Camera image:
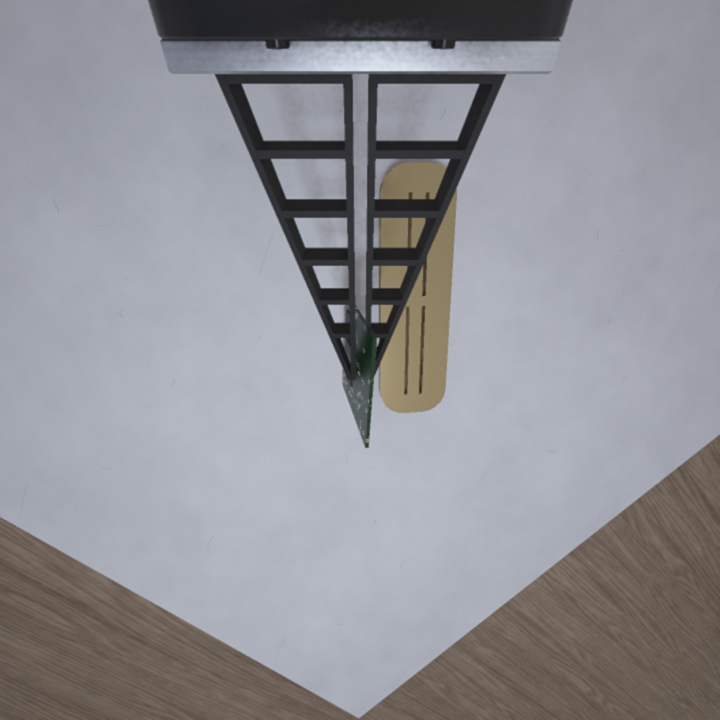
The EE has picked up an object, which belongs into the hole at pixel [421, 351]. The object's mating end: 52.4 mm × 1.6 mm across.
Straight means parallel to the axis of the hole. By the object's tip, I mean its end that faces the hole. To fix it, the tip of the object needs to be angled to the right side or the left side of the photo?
It needs to be angled to the right side.
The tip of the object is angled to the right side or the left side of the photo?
It is angled to the left side.
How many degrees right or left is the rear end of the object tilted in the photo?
7° right.
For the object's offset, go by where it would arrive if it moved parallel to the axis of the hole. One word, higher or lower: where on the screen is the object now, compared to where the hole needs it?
higher
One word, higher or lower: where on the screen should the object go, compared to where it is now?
lower
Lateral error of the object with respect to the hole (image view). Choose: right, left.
Left
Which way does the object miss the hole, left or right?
left
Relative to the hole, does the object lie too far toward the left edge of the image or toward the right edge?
It lies too far toward the left edge.
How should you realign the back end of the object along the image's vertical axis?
Tilt it up
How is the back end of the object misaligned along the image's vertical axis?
Tilted down
